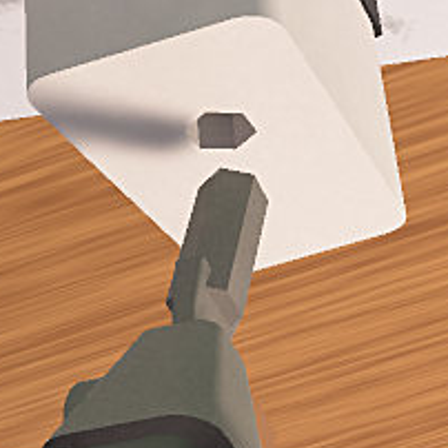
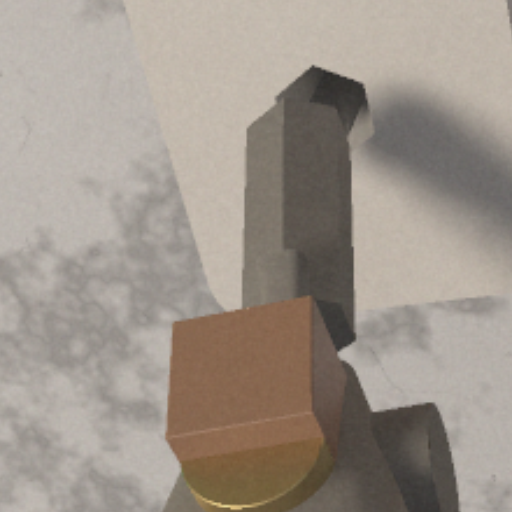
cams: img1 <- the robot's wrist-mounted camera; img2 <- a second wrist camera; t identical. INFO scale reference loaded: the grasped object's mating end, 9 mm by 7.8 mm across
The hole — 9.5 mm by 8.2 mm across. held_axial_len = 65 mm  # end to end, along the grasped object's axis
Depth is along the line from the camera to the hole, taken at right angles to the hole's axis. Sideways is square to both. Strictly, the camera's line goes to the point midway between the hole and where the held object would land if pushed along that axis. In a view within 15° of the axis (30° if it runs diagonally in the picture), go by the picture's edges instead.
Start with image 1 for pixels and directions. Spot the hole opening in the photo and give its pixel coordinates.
[221, 131]
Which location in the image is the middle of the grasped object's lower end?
[234, 192]
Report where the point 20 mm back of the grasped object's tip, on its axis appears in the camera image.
[206, 300]
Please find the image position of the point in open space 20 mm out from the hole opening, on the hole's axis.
[234, 262]
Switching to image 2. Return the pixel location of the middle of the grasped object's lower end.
[298, 134]
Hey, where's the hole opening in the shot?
[324, 115]
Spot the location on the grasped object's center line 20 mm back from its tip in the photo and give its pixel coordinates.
[298, 315]
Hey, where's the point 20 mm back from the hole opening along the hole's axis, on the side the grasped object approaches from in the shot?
[278, 215]
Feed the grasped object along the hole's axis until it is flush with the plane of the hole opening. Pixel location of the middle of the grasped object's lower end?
[317, 95]
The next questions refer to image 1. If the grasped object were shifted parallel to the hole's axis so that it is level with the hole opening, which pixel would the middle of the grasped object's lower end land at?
[228, 138]
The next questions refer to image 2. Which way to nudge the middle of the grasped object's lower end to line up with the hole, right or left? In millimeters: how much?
1 mm right
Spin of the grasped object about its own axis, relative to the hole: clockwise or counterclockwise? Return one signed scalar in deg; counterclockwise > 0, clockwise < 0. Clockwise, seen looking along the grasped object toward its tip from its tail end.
0
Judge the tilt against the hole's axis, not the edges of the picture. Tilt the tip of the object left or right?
Right
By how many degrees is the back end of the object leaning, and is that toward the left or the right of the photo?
17°, toward the right.
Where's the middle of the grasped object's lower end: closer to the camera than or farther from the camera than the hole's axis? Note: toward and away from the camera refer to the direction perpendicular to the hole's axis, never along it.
Closer
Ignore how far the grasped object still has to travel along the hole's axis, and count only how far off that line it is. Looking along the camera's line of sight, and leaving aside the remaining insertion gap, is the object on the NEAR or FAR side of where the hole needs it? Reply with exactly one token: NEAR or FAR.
NEAR
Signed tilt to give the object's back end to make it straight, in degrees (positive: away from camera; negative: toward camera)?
-14°
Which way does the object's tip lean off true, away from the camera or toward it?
Toward
